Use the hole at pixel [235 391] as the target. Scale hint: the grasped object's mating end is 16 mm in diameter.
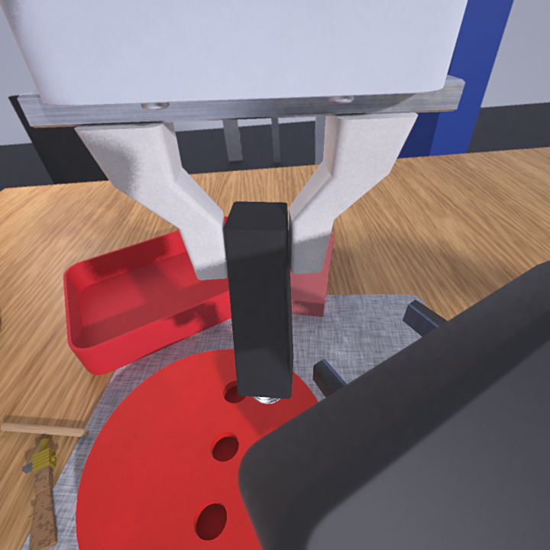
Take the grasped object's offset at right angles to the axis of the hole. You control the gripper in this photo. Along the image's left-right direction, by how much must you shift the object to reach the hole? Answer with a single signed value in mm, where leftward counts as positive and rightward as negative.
+17.4 mm

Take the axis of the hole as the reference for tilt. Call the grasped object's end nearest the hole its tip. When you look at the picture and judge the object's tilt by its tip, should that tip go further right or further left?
The tip should go further right.

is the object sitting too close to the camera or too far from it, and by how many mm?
too close to the camera, 39.7 mm

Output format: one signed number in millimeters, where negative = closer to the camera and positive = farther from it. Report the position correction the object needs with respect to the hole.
39.7
